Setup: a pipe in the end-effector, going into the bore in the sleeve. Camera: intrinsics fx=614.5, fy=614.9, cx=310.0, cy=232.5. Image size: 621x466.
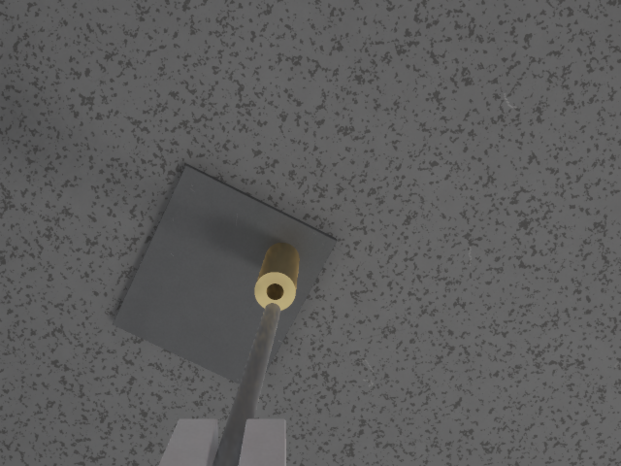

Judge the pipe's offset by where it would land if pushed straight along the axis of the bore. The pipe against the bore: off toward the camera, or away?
away
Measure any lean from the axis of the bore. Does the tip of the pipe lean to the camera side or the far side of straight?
It leans to the far side, by 2°.
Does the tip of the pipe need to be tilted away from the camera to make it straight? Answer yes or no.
no
